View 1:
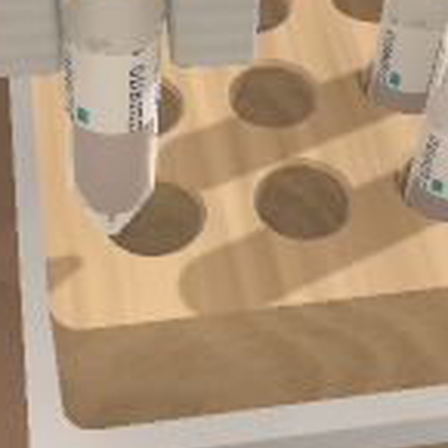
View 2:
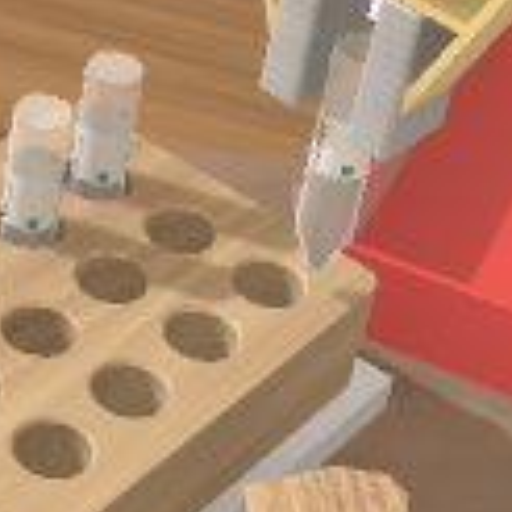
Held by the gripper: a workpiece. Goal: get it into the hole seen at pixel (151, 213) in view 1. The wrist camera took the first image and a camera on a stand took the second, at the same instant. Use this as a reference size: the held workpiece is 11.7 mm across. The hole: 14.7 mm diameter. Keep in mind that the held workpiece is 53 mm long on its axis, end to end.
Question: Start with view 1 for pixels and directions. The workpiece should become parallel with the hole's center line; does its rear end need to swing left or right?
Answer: Left
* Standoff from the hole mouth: 4 mm
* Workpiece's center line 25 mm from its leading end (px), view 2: (337, 169)
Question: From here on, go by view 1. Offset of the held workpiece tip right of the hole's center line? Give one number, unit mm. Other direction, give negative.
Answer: -6
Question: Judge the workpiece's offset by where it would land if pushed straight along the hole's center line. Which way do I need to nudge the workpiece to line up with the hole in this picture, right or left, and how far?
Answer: Right, 6 mm
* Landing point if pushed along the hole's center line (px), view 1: (111, 246)
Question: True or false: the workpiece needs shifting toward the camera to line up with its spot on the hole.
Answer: False
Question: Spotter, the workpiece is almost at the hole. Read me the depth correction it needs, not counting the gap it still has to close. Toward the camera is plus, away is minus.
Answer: -6 mm
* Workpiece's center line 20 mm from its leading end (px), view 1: (111, 133)
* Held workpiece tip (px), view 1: (110, 226)
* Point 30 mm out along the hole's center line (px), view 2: (296, 166)
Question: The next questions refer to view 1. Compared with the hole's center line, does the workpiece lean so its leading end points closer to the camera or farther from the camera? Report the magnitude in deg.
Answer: 2 degrees farther
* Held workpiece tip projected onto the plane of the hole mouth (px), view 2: (310, 285)
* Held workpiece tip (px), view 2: (314, 269)
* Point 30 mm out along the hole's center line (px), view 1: (149, 66)
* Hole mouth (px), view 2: (269, 281)
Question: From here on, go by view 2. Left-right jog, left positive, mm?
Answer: 8 mm
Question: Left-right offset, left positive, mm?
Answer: -8 mm
